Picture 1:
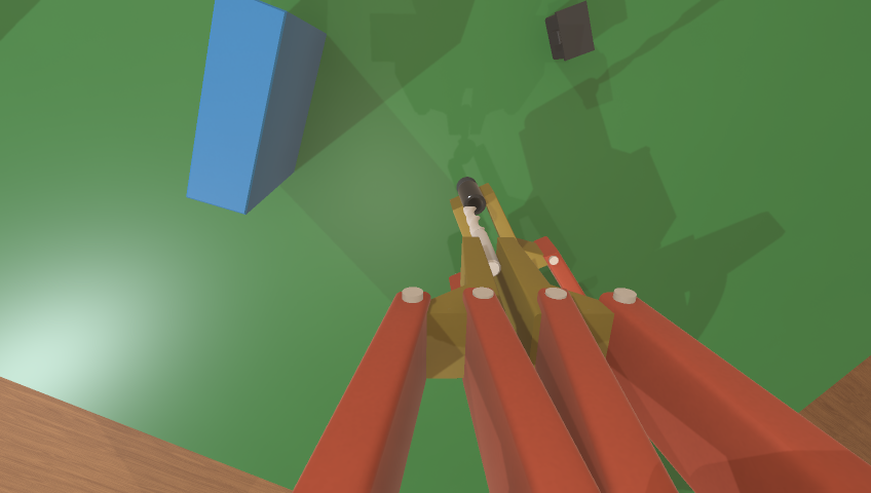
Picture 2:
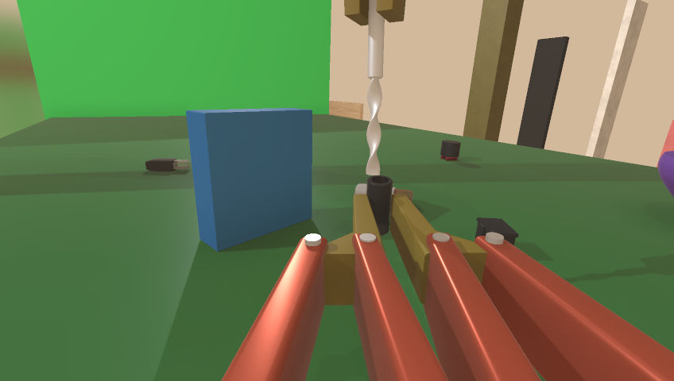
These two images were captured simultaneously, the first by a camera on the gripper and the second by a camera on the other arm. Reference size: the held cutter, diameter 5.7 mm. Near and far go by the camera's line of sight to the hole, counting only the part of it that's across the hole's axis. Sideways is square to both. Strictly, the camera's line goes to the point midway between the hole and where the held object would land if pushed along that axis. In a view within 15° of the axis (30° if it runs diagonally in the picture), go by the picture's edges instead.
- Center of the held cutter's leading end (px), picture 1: [469, 208]
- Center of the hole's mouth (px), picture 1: [475, 205]
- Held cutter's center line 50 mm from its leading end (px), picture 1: [484, 248]
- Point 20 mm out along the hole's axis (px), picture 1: [483, 224]
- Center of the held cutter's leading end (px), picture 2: [372, 174]
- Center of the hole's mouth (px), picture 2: [380, 179]
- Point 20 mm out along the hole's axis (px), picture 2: [383, 131]
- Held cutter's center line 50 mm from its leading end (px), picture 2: [376, 40]
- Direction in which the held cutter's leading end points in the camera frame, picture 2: [0.01, 0.97, 0.26]
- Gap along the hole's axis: 2.1 mm
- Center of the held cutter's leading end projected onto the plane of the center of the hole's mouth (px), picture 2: [372, 179]
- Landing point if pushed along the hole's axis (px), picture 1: [468, 207]
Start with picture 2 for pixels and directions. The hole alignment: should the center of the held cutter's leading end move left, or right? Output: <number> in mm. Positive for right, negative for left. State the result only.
3.0
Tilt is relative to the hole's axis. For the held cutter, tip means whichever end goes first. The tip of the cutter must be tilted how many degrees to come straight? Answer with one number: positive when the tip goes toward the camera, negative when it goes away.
-9.6°
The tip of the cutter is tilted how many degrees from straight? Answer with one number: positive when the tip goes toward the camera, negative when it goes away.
+9.6°
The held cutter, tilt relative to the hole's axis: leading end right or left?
Right
